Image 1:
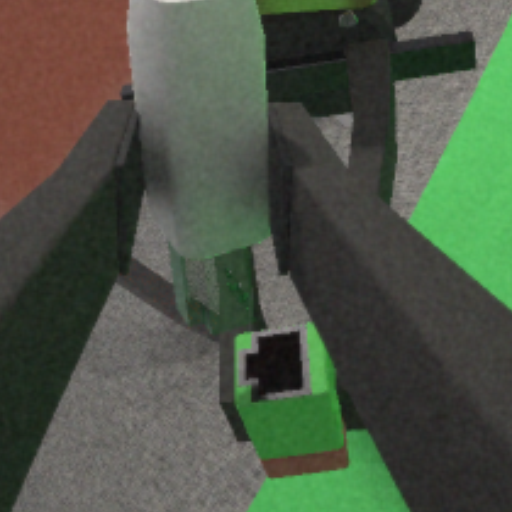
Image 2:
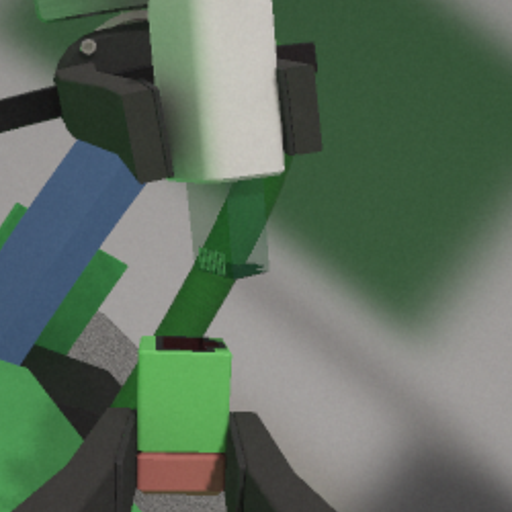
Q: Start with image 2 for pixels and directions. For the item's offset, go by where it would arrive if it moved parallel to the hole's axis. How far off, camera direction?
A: 1.4 mm too close to the camera.

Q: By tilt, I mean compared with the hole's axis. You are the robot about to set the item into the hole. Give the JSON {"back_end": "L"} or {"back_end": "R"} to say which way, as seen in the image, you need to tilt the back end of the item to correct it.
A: {"back_end": "R"}

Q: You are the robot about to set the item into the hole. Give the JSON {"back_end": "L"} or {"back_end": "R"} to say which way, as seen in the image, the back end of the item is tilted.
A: {"back_end": "L"}

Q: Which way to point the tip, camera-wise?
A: Toward the camera.

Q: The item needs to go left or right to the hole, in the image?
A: Left
